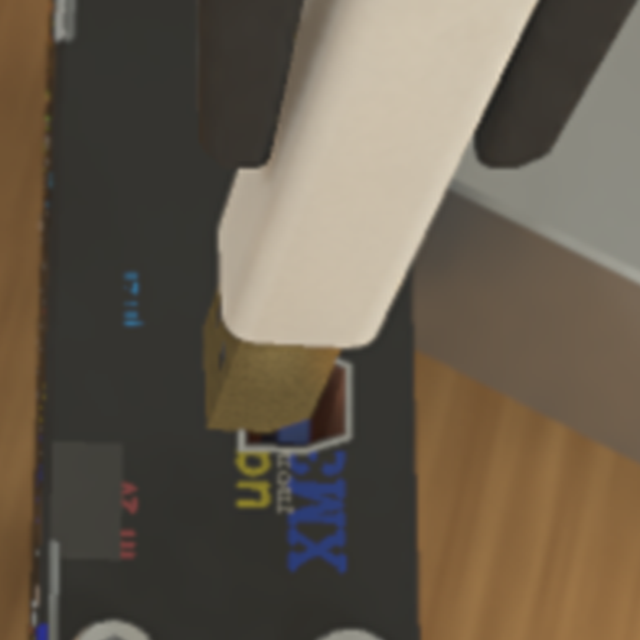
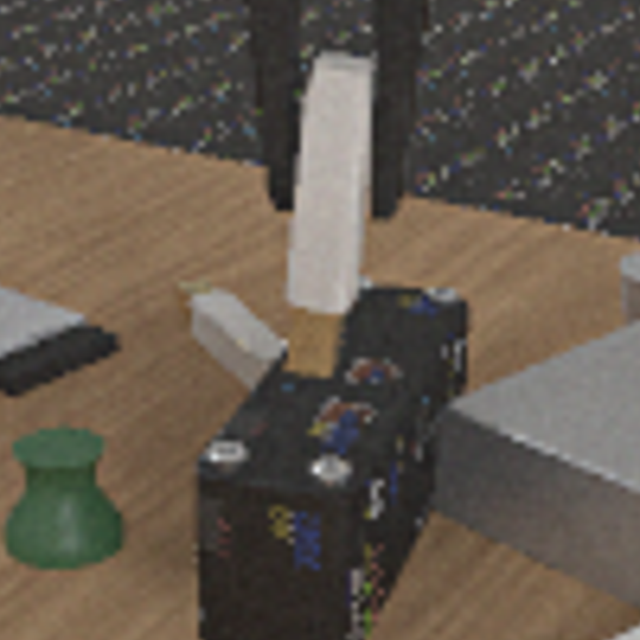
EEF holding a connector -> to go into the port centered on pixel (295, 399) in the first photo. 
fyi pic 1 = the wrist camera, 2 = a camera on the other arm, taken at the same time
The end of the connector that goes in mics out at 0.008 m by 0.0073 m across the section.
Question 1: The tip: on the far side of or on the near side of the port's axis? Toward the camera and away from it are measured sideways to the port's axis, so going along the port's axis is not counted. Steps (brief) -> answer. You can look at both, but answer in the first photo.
The first photo: tip at (255, 383), port at (295, 399)
The second photo: tip at (313, 366), port at (346, 414)
Let g be the gap along the axis, d the offset away from the first photo's camera, and s the offset to the right in the first photo
s ≈ -3.1 mm
In the first photo it looks 0.5 mm out along the axis: 0.54 g + 0.84 d + 0.01 s = 0.5
In the second photo it looks 7.8 mm out along the axis: 0.9 g + 0.38 d - 0.2 s = 7.8
Solving: g = 10.6 mm, d = -6.2 mm
Answer: Near side

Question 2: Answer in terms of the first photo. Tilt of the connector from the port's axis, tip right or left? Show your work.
Tip at (255, 383)
30 mm back along its center line: (371, 99)
If it were straight, that would be at (322, 96)
The difference has a component of 48.0 px right
At about 17.31 px/mm, that's 48.0 / 17.31 = 2.8 mm
Its upper end leans asin(2.8 / 30) = 5° that way, so its tip points left
Answer: Left

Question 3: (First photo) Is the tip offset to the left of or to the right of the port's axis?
Left
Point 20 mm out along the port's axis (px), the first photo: (338, 236)
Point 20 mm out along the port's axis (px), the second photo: (348, 304)
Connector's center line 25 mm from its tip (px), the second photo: (328, 223)
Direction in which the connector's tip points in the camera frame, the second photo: [-0.12, 0.84, 0.52]
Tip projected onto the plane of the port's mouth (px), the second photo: (312, 424)
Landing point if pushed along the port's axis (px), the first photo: (237, 461)
